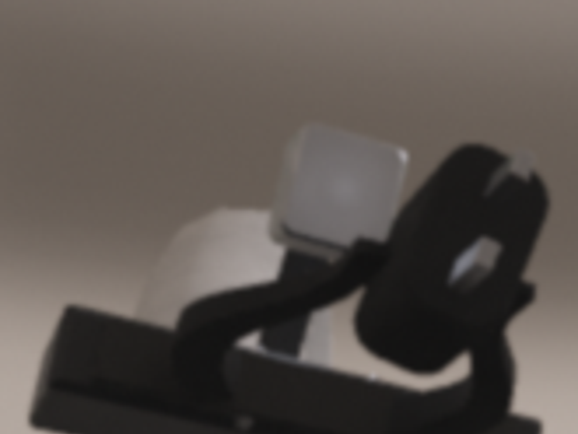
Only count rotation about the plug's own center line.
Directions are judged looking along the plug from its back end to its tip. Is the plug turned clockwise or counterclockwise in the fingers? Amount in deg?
counterclockwise, 12°

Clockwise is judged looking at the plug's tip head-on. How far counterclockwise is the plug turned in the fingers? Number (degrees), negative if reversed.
-12
